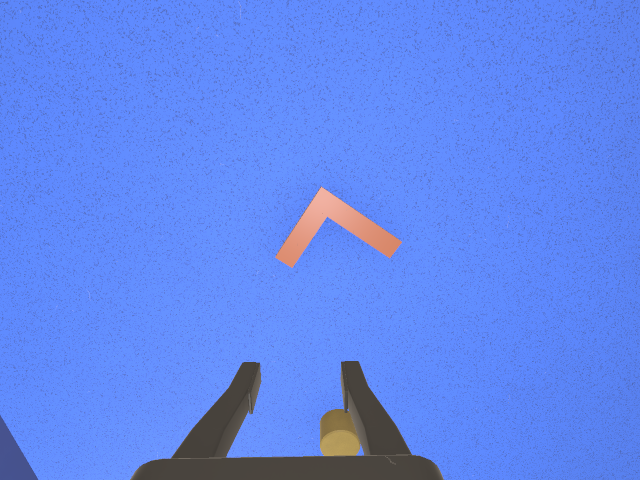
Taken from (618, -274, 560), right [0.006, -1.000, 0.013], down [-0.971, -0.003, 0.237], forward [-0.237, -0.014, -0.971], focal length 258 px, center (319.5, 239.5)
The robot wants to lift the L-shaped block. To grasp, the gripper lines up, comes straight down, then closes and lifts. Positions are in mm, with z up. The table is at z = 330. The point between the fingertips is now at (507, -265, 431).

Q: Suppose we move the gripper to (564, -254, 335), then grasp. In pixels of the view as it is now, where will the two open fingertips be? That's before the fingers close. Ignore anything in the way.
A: (267, 239) and (319, 238)

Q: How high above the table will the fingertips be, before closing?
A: 5 mm

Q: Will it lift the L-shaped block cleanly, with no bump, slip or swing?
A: Yes

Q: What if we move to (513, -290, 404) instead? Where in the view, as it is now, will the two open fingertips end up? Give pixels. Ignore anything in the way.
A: (304, 336) and (373, 335)

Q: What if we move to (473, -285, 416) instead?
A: (296, 398) and (365, 397)
